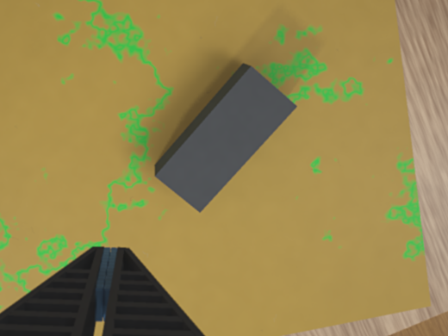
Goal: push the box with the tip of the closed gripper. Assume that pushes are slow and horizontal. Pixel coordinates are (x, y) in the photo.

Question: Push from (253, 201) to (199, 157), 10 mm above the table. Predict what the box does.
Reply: It slides, and turns clockwise by about 35° (seen from above).
